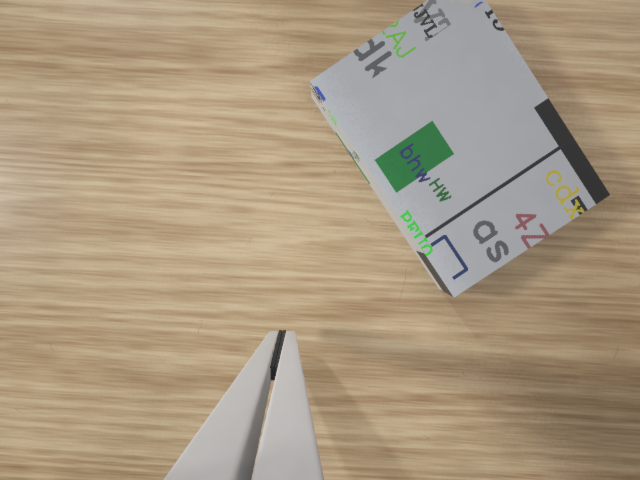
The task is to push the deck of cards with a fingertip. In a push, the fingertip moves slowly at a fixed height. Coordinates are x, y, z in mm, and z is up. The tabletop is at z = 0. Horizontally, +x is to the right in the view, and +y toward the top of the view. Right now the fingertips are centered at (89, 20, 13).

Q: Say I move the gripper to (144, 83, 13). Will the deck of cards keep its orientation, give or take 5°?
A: Yes.
